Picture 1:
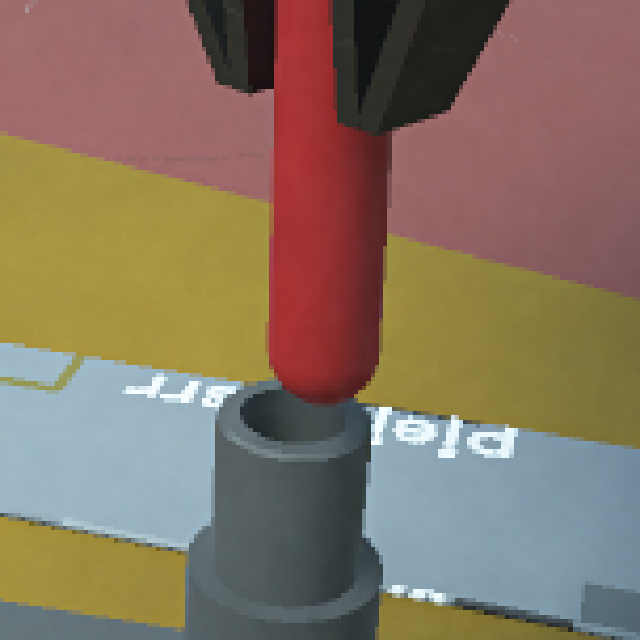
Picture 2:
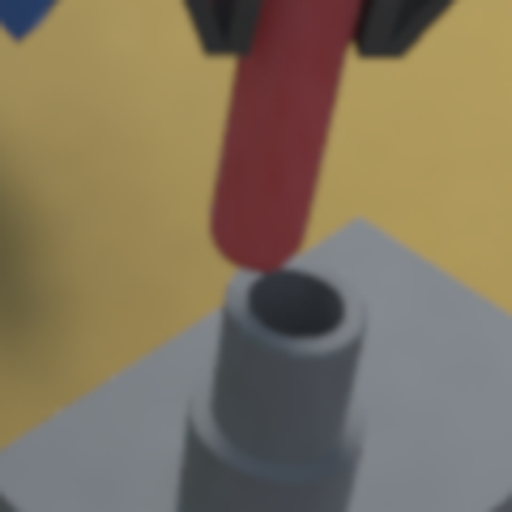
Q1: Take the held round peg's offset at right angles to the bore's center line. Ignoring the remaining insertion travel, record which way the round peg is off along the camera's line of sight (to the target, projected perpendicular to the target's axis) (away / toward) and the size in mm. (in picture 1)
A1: Toward, 4.1 mm

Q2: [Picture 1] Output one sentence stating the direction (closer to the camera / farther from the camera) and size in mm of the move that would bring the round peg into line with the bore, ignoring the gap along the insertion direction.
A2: Move it 4.1 mm farther from the camera.

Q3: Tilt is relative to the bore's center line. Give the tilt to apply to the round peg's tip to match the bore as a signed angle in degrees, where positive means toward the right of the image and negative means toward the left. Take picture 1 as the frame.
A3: -2°

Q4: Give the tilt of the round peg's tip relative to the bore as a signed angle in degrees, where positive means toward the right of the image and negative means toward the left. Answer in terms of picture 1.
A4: +2°

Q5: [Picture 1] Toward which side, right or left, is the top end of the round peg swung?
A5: left

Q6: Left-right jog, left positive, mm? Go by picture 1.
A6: 2.1 mm
